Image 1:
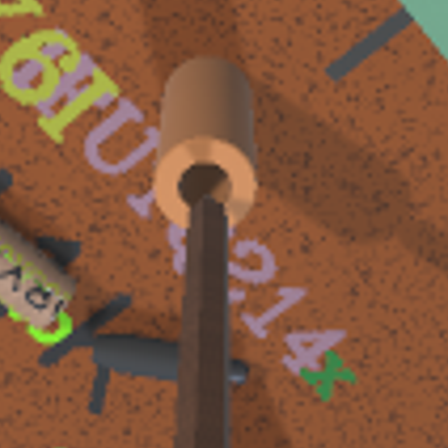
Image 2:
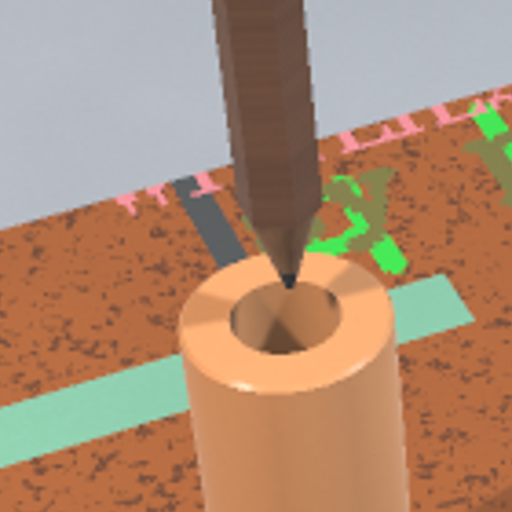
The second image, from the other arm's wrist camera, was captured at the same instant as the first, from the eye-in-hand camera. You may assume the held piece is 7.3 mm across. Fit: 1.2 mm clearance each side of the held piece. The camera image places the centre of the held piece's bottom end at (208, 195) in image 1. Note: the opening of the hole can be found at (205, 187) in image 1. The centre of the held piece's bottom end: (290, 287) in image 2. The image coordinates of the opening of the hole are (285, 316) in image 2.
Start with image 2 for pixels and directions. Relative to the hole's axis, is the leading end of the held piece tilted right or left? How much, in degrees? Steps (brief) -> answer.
Leading end at (290, 287)
20 mm back along its center line: (268, 97)
If it were straight, that would be at (268, 96)
The difference has a component of 0.1 px left
At about 12.44 px/mm, that's 0.1 / 12.44 = 0.0 mm
Its tail end leans asin(0.0 / 20) = 0° that way
=> 0°
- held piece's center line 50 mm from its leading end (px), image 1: (205, 338)
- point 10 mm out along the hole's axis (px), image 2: (275, 226)
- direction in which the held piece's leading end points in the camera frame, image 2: [0.04, 0.73, 0.69]
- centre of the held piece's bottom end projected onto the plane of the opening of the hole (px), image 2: (293, 312)
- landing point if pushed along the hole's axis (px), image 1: (209, 189)
